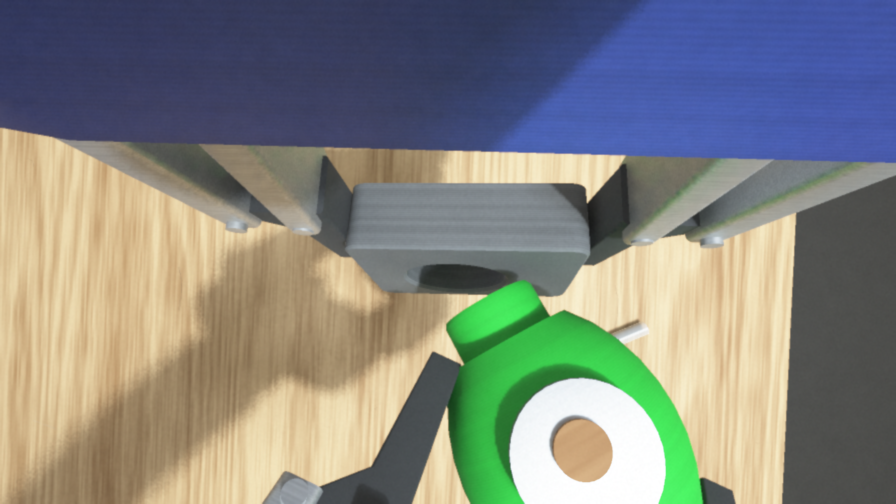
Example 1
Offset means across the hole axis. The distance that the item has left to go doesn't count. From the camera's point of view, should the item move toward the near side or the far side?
Toward the far side.
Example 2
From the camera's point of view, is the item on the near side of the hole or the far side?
The near side.
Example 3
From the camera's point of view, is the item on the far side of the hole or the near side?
The near side
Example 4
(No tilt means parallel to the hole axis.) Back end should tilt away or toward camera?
toward
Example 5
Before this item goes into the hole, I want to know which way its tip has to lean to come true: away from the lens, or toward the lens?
Away from the lens
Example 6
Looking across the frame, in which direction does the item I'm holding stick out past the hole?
To the right.
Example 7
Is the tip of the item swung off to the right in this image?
No.
